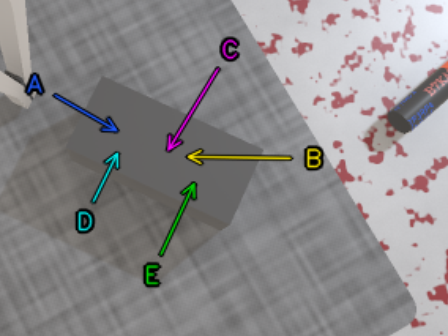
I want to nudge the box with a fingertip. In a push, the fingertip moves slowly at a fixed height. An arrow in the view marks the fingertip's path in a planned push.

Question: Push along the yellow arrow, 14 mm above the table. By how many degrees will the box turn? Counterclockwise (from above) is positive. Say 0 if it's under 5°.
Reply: 0

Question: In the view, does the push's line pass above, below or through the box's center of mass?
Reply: Through it

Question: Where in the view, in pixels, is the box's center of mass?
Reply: (163, 155)

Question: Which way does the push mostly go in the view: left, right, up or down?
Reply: left

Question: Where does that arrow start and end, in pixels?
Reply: From (290, 158) to (188, 156)
